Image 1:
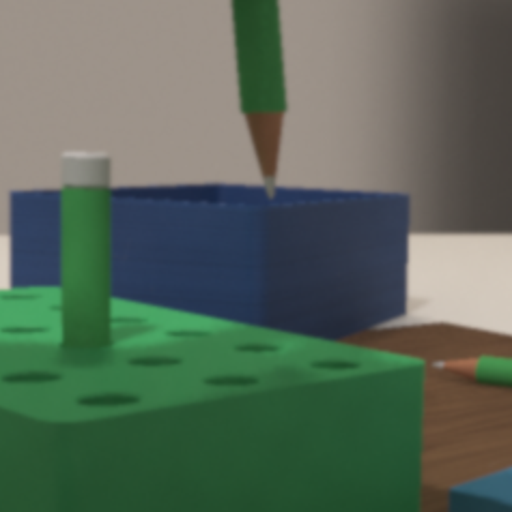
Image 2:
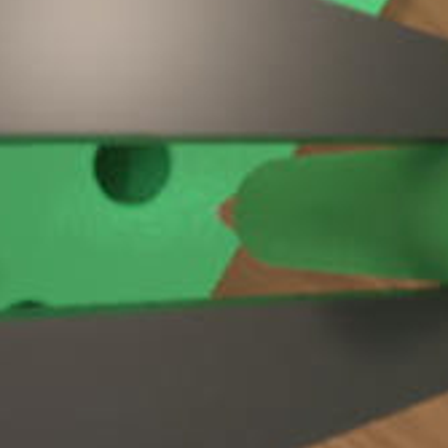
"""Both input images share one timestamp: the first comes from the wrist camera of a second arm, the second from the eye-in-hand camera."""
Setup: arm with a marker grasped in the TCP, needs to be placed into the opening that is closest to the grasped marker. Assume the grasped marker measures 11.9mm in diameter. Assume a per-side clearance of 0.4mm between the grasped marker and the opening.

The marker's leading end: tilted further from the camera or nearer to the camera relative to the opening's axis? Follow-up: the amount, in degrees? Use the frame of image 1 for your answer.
0°
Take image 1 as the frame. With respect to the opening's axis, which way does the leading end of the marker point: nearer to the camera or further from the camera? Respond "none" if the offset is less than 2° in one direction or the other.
none
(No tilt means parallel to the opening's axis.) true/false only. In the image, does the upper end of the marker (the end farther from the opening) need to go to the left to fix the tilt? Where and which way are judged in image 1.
false
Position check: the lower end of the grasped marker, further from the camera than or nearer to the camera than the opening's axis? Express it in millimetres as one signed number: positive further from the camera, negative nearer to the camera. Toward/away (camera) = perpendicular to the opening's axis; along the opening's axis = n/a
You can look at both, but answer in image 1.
-2.9
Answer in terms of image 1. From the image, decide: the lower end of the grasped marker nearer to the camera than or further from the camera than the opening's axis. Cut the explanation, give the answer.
nearer
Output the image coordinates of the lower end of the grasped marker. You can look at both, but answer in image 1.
(271, 197)
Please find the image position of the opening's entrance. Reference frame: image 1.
(258, 347)
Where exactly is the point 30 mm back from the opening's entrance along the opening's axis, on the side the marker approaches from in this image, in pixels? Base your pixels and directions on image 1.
(259, 237)
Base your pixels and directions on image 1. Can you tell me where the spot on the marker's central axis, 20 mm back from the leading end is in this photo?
(264, 122)
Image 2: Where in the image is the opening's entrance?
(133, 164)
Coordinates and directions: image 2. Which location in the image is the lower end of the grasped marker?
(217, 212)
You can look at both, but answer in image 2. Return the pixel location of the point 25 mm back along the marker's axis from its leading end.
(291, 212)
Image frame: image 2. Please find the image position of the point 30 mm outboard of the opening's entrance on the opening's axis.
(200, 177)
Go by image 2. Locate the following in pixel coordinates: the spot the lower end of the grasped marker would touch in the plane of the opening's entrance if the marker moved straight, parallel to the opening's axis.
(122, 189)
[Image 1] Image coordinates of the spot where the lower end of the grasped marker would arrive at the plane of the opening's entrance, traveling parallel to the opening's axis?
(268, 349)
